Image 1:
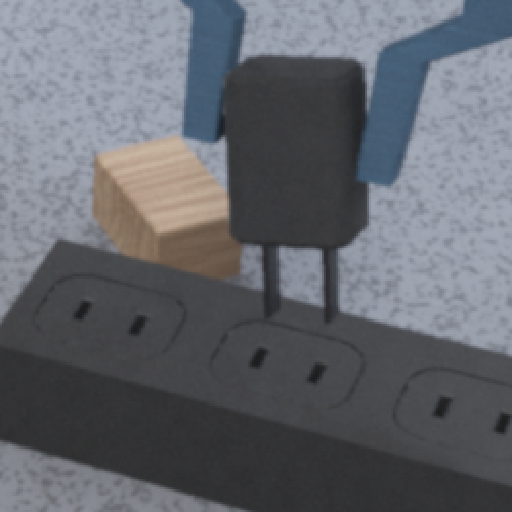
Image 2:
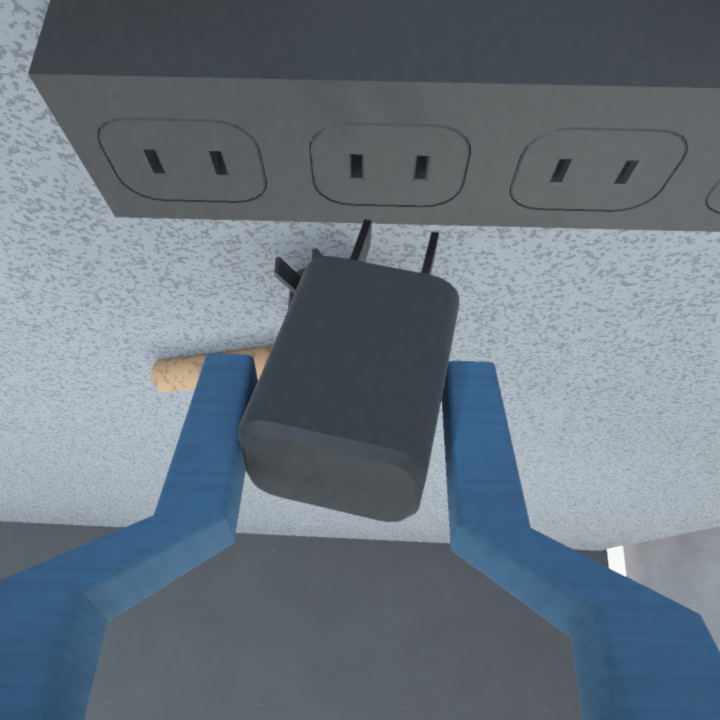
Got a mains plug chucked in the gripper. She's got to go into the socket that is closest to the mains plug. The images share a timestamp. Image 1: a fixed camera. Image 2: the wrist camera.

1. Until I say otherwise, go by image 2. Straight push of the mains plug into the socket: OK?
Not yet. Swing the mains plug's rear end 11° right and 17° farther from the camera, pivoting on its leading end. Shift the mains plug 2 mm left and 2 mm closer to the camera. Then push it straight in.
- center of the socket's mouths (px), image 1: (287, 363)
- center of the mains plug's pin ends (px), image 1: (301, 316)
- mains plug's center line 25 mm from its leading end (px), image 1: (298, 200)
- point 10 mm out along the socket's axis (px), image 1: (291, 326)
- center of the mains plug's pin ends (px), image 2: (400, 237)
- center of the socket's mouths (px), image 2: (388, 168)
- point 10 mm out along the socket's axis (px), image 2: (388, 211)
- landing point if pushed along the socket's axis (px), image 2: (401, 174)
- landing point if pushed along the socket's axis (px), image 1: (296, 371)
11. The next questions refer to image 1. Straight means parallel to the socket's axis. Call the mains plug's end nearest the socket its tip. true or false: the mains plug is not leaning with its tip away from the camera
true
